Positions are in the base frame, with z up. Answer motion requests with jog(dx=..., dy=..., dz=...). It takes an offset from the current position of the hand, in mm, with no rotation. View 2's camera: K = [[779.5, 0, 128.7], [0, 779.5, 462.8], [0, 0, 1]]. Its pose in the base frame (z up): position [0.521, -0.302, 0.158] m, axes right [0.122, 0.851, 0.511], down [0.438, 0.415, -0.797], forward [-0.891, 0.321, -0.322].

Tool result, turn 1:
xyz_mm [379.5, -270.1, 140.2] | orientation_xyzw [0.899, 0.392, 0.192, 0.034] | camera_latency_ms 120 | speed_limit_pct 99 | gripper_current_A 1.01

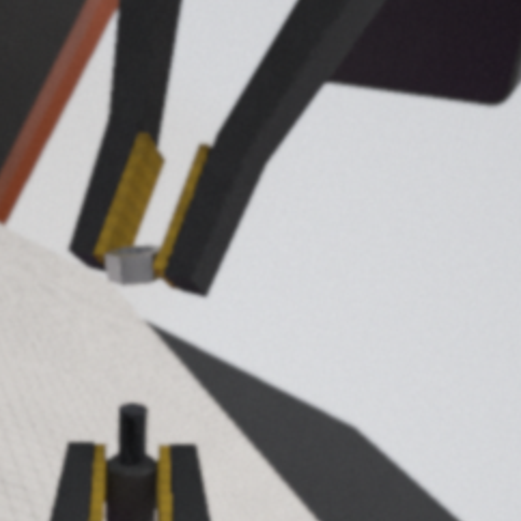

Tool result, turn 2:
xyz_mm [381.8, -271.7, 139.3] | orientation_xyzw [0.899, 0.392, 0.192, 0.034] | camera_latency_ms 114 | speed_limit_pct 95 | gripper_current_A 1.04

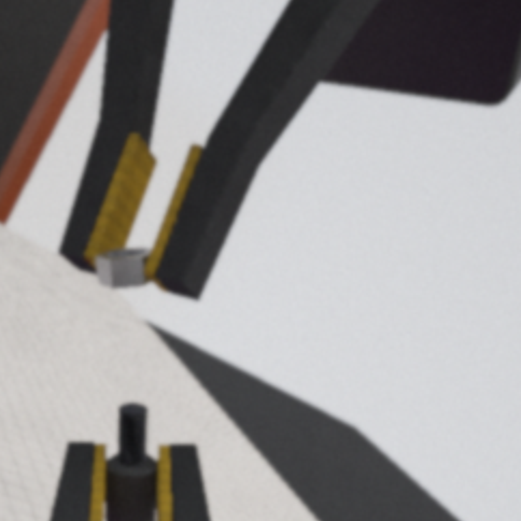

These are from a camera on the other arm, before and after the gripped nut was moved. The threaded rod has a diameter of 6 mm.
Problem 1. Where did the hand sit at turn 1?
[379.5, -270.1, 140.2]
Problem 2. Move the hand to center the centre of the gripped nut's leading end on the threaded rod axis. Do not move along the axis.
jog(dx=-1.2, dy=1.3, dz=0.7)
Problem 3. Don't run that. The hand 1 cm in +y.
jog(dx=0.0, dy=10.0, dz=0.0)
